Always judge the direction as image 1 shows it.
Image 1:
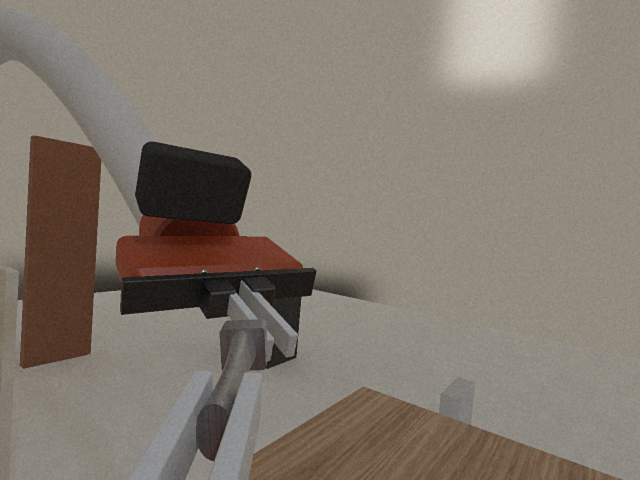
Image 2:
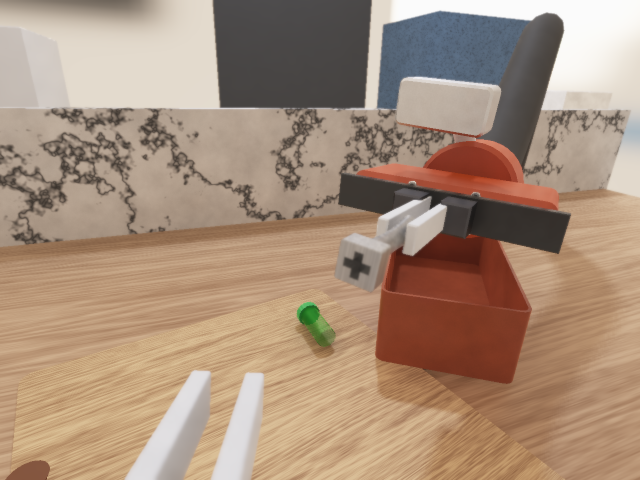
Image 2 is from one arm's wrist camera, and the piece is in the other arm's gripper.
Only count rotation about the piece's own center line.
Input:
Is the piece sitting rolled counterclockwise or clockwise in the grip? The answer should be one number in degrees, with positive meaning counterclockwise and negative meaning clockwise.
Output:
5
